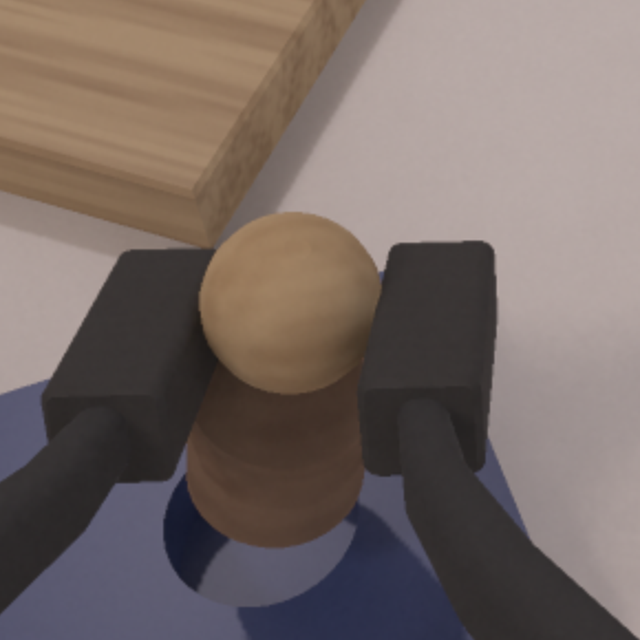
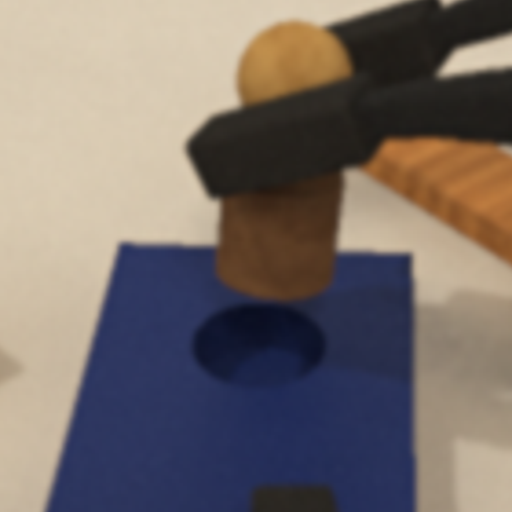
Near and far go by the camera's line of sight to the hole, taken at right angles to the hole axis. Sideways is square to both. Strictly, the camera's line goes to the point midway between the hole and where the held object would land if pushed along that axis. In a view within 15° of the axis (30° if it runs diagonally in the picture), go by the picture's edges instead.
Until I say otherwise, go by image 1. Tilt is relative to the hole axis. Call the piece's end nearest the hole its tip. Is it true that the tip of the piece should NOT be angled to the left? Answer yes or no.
yes
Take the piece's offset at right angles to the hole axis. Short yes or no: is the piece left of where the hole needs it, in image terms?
No
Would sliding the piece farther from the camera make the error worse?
No
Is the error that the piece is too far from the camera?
No
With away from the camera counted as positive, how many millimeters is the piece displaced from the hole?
-1.7 mm
